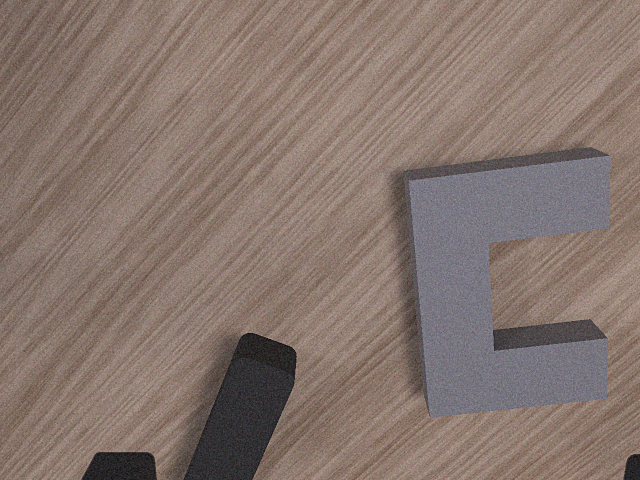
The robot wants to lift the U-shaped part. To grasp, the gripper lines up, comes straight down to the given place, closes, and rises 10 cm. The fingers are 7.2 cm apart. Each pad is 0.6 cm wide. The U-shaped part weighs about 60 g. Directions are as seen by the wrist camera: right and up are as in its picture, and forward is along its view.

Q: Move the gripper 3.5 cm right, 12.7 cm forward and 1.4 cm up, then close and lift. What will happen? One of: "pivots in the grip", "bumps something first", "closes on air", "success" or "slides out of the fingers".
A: success
